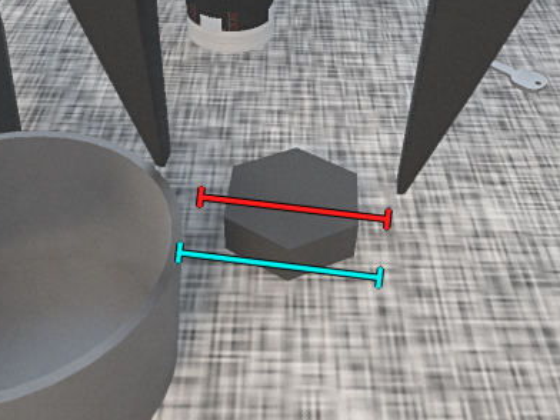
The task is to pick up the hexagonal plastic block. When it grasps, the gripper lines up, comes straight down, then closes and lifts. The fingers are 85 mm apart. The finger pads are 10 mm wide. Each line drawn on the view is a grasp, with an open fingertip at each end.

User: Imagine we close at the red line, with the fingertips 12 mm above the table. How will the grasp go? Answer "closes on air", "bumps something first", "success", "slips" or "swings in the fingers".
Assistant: success
